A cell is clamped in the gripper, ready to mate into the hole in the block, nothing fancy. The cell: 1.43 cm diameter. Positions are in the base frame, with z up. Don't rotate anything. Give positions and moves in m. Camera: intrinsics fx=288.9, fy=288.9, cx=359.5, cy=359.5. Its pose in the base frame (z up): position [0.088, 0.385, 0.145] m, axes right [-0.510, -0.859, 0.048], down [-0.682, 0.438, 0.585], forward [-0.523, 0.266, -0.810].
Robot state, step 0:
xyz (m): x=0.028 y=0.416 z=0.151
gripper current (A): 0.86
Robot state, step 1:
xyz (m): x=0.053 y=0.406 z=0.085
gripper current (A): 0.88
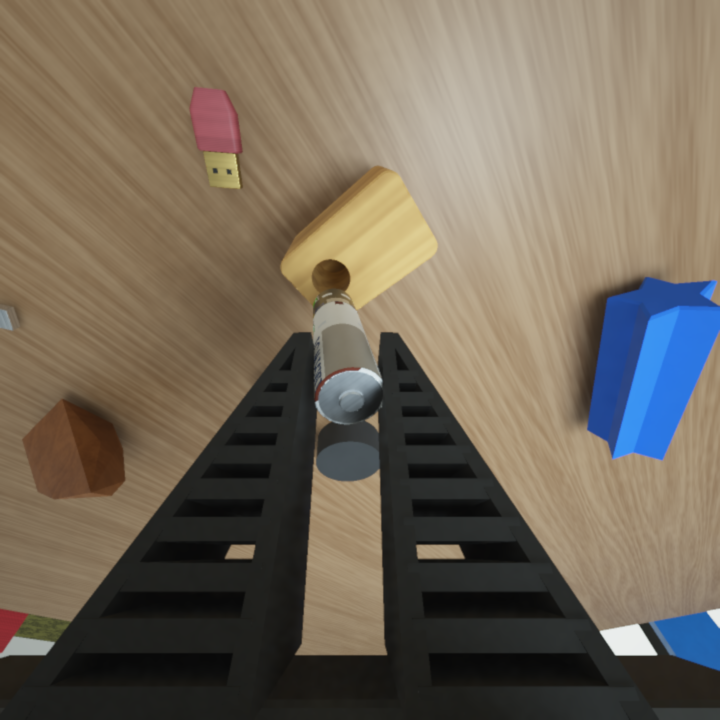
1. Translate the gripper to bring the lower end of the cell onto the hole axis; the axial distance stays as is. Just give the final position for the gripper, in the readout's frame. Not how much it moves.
x=0.058 y=0.405 z=0.085
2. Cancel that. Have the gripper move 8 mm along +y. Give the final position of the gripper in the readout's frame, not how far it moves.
x=0.053 y=0.414 z=0.085
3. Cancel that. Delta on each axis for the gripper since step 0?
x=0.025 y=-0.010 z=-0.066
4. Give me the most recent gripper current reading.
0.88 A
